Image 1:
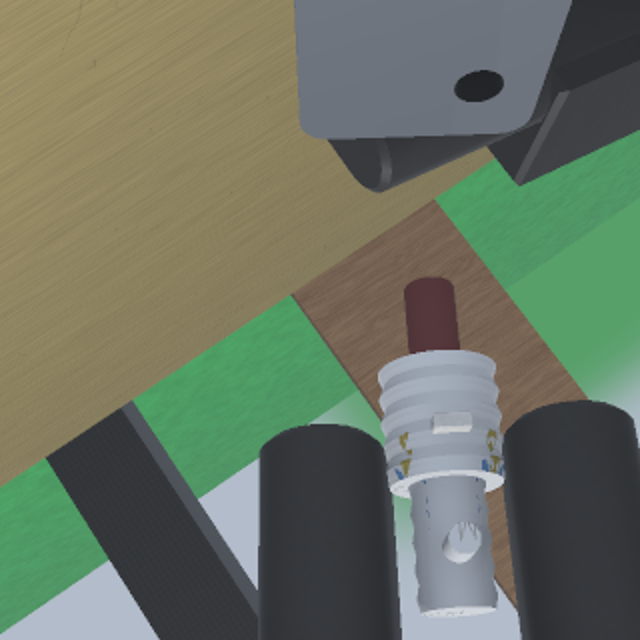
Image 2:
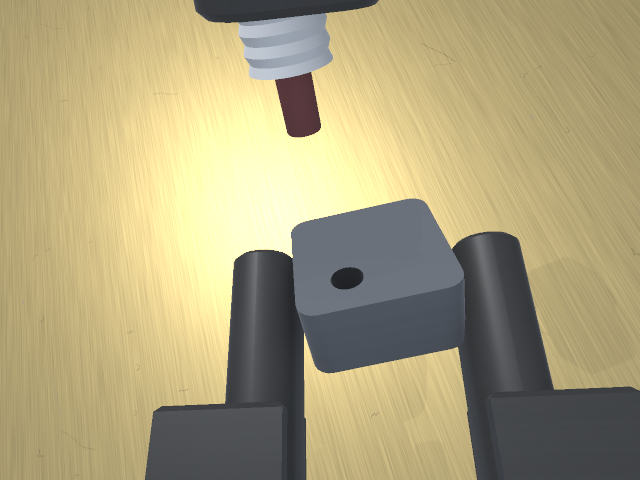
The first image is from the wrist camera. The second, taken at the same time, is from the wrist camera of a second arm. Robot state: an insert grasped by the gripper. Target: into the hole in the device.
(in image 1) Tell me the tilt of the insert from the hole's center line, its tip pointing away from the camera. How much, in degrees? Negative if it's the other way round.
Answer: 1
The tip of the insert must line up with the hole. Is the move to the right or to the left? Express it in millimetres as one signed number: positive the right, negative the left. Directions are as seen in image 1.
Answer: 8.7
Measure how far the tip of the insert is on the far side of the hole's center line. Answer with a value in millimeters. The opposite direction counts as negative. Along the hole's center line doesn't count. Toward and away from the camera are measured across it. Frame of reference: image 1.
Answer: 0.1
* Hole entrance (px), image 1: (479, 86)
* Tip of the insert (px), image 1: (428, 287)
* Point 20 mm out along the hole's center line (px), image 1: (495, 225)
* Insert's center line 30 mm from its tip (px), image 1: (451, 536)
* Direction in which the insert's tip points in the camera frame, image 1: [-0.05, -0.94, 0.34]
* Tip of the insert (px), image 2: (304, 130)
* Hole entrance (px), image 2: (347, 278)
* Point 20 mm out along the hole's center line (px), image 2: (327, 187)
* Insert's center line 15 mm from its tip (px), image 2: (285, 38)
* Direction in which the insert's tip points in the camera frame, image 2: [0.18, 0.80, 0.57]
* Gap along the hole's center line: 27.0 mm
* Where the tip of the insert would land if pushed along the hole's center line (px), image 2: (333, 253)
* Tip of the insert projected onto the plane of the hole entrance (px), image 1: (410, 97)
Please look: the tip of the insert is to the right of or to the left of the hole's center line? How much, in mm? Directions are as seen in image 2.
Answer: Left, 1.6 mm
